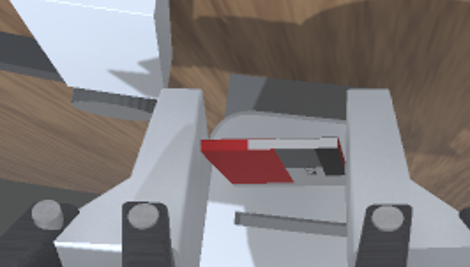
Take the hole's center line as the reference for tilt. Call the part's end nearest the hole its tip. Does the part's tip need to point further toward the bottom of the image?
No
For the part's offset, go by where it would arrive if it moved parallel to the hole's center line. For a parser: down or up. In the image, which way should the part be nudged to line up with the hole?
down
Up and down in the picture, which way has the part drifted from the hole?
Up
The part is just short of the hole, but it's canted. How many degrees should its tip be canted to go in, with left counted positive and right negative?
+6°
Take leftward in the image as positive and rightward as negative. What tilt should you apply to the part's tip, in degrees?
6°
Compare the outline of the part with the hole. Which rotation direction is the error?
Counterclockwise
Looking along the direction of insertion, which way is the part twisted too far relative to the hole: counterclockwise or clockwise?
counterclockwise
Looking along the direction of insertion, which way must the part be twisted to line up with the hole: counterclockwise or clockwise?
clockwise
